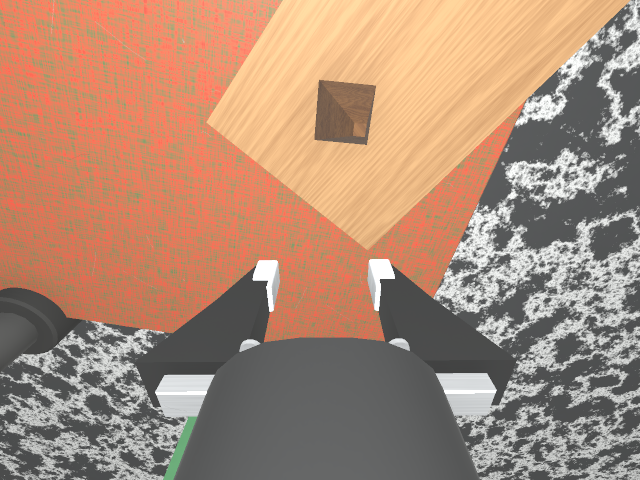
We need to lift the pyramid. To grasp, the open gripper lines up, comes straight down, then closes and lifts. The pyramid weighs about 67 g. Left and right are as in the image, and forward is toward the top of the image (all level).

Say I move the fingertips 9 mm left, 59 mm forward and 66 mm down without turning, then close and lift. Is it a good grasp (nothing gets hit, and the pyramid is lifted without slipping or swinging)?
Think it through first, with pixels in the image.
Open fingertips: (271, 118) and (343, 117)
Their height above the table: 107 mm
Way in: a finger hits the pyramid at (359, 131).
Answer: No.
